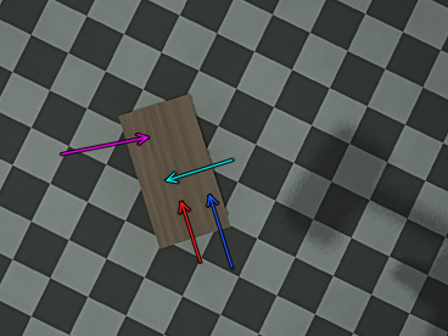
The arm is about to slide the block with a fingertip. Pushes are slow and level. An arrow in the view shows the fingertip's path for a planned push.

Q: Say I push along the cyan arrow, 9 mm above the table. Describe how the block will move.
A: It slides, and turns clockwise by about 25° (seen from above).
